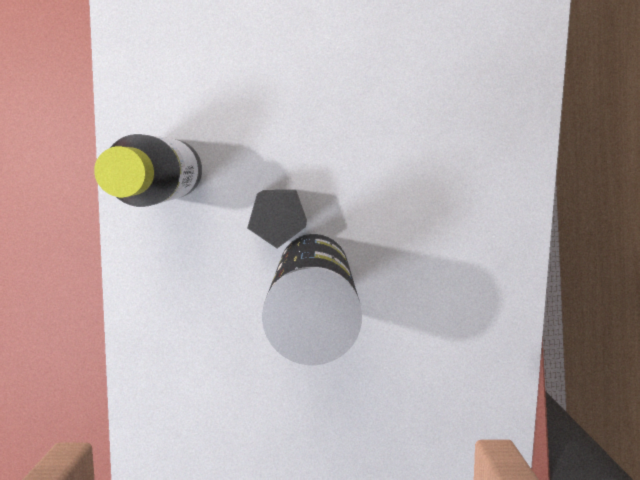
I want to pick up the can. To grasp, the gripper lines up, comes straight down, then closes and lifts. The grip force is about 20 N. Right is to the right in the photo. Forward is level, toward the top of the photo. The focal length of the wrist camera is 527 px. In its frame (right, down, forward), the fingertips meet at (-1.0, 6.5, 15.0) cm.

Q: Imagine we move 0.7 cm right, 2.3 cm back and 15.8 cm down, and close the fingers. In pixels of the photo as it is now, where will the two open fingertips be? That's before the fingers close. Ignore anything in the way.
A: (220, 348) and (404, 347)

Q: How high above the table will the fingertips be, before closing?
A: 10.7 cm

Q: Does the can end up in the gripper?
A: No

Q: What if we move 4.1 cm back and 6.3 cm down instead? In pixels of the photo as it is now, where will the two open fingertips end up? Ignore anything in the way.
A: (164, 473) and (425, 471)

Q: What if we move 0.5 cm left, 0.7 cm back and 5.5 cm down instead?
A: (142, 405) and (419, 403)
